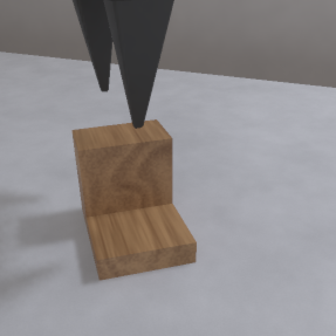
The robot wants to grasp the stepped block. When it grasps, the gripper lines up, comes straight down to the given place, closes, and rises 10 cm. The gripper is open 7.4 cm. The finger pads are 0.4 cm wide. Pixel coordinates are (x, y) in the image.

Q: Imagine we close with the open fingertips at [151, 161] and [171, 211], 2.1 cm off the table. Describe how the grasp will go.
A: It's held firmly, and lifts cleanly.
